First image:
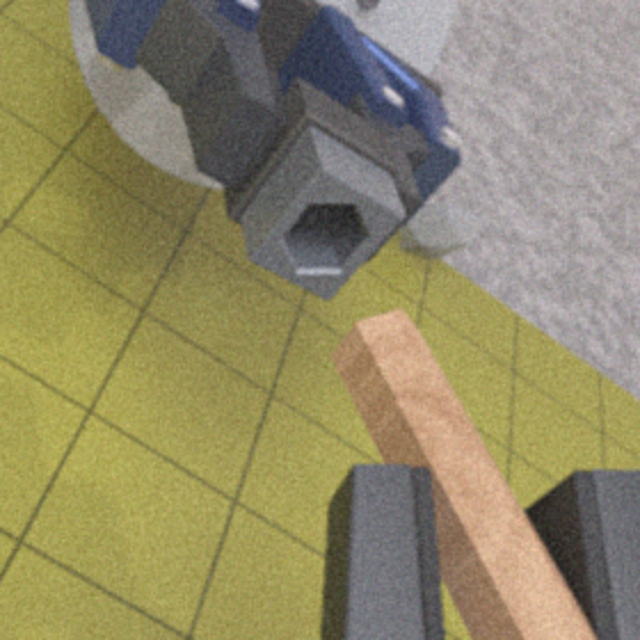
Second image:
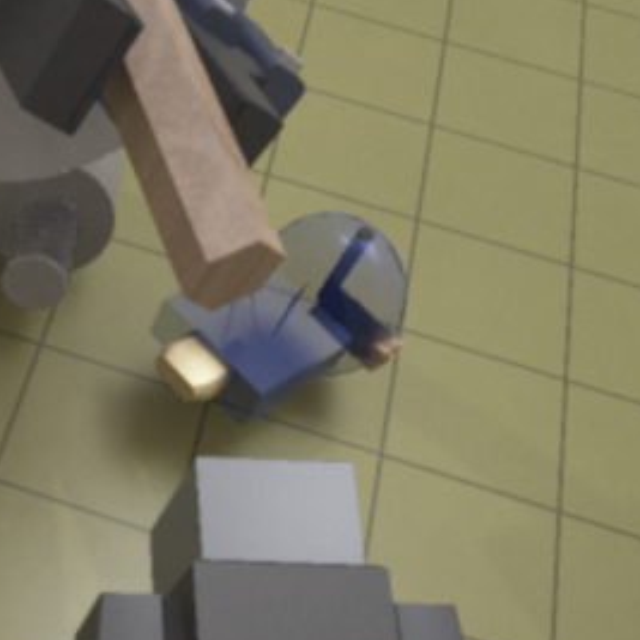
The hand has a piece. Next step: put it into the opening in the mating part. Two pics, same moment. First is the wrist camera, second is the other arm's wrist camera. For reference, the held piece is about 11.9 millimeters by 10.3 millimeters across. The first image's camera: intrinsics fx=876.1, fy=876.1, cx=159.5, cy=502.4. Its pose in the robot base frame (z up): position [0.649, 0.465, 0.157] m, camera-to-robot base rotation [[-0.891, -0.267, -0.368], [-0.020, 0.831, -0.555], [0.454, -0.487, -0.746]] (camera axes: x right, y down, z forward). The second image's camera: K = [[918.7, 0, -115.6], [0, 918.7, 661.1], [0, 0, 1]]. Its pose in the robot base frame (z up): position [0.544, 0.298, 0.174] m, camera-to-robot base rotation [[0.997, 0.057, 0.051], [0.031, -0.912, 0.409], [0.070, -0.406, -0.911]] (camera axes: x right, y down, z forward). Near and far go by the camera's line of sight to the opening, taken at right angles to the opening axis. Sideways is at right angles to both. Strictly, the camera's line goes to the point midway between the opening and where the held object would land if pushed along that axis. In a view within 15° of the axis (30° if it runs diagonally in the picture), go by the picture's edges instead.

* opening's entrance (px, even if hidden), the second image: (241, 497)
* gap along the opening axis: 27.1 mm
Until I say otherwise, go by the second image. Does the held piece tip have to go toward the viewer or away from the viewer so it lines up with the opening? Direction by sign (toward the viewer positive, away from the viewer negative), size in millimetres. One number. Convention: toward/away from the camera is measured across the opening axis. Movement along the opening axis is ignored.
-2.9
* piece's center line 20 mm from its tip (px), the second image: (180, 148)
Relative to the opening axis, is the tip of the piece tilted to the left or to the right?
right
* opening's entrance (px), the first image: (325, 239)
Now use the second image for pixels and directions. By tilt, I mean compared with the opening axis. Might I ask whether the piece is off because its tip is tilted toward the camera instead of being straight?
No
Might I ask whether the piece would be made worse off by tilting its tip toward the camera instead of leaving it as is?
No
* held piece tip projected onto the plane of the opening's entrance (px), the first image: (338, 223)
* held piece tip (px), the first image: (373, 341)
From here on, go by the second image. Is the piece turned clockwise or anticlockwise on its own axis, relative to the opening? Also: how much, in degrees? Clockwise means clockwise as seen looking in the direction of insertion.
8.7° anticlockwise
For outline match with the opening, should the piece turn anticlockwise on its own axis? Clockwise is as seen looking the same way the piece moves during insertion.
no
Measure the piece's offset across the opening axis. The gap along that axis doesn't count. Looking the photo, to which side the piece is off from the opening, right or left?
Right
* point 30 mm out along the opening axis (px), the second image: (223, 276)
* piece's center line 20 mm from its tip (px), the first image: (440, 465)
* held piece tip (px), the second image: (235, 278)
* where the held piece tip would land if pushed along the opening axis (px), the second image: (253, 483)
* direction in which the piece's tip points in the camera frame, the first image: [-0.27, -0.82, 0.51]
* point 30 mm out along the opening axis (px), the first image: (362, 373)
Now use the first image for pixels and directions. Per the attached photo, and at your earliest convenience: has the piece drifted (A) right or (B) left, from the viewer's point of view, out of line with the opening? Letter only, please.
A
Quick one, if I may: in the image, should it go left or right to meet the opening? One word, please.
left
